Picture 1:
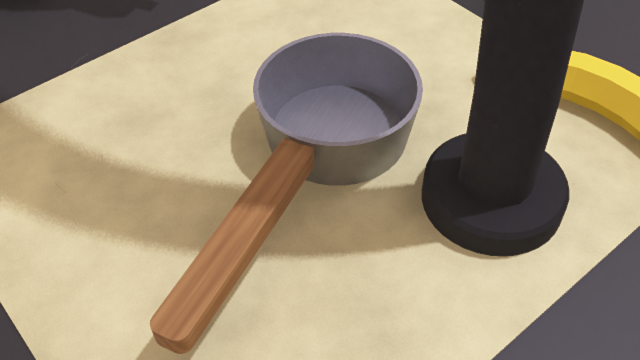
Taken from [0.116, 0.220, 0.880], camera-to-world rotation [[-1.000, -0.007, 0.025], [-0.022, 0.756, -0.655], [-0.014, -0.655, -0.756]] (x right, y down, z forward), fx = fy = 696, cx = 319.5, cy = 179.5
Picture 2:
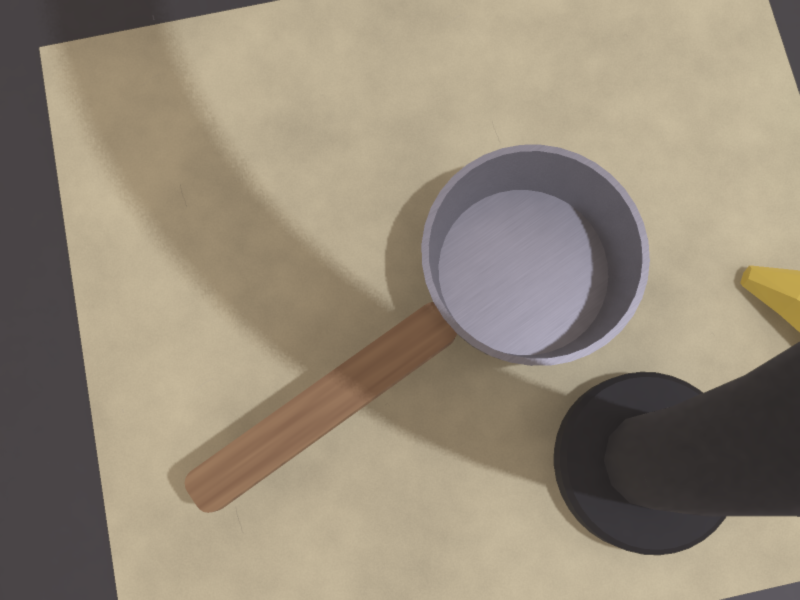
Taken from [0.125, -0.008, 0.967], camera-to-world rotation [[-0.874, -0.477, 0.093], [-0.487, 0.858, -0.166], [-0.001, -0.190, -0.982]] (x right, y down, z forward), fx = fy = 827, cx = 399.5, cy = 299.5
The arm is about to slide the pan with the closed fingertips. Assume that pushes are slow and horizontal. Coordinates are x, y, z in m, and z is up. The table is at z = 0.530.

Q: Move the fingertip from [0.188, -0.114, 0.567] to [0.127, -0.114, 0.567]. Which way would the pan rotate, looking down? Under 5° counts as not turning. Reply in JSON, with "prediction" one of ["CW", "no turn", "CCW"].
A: {"prediction": "no turn"}
